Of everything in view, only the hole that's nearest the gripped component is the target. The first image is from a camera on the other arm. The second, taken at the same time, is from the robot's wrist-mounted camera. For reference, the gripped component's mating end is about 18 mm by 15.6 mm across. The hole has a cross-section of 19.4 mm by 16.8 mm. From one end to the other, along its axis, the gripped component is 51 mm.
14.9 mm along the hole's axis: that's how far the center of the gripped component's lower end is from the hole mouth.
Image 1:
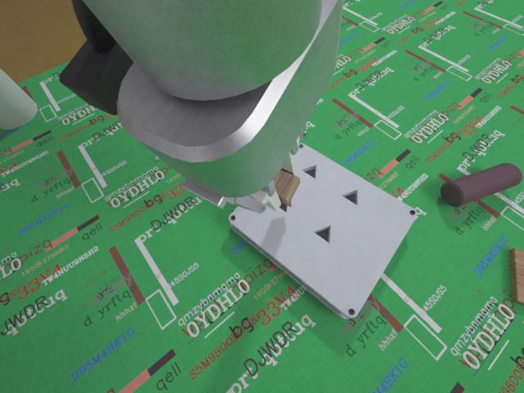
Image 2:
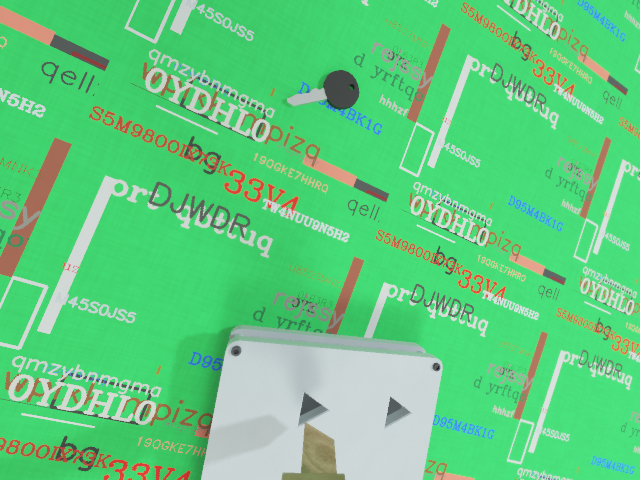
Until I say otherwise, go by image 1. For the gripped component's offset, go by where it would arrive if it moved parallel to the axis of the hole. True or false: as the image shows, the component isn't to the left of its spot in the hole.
True
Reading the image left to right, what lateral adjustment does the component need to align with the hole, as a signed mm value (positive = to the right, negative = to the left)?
-4.2 mm
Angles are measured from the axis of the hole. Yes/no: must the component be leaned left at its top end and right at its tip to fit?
no
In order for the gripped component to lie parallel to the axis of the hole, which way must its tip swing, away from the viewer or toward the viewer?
toward
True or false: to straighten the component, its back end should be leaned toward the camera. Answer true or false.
false
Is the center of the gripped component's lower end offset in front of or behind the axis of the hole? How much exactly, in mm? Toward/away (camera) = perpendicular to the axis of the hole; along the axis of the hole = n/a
in front, 2.6 mm
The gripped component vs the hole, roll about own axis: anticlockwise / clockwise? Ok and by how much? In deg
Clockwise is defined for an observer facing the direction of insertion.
anticlockwise, 9 degrees
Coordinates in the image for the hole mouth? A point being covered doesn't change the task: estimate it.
(282, 203)
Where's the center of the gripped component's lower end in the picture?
(286, 199)
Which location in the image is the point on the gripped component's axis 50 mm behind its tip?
(280, 183)
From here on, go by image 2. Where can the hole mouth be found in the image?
(310, 409)
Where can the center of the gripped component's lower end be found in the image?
(314, 437)
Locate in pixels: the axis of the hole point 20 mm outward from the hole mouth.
(318, 435)
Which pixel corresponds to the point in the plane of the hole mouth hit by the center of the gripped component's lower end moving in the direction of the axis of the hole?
(308, 418)
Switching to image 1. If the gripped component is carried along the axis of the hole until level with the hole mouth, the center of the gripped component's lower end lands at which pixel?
(285, 206)
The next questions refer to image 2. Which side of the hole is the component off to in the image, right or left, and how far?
Left, 2.1 mm
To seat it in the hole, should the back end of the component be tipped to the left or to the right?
right
